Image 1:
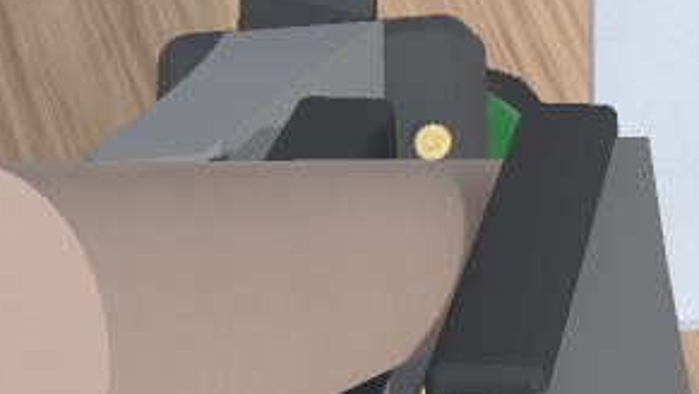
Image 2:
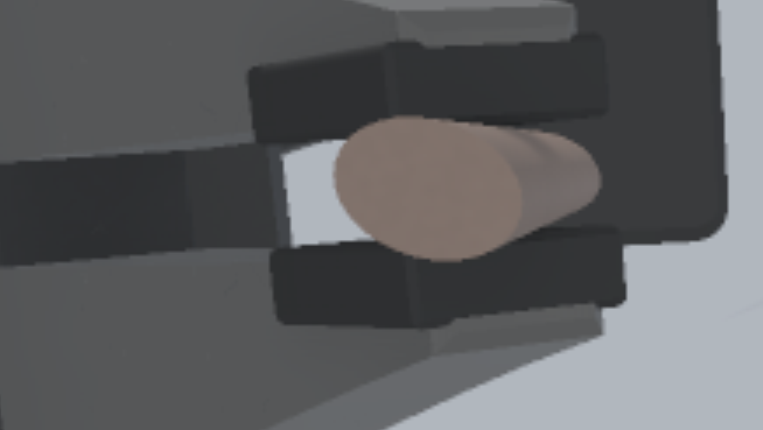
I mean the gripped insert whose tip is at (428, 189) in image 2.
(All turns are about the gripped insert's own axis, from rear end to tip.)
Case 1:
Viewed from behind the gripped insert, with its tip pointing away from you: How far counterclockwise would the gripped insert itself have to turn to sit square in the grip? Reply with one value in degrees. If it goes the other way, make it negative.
-20
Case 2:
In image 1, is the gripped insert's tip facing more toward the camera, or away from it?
Away
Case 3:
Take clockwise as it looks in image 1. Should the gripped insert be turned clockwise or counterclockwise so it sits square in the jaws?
Clockwise
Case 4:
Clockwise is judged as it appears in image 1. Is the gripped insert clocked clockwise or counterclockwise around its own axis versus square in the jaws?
Counterclockwise
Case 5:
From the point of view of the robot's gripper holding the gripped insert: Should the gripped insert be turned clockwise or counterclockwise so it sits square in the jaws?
Clockwise
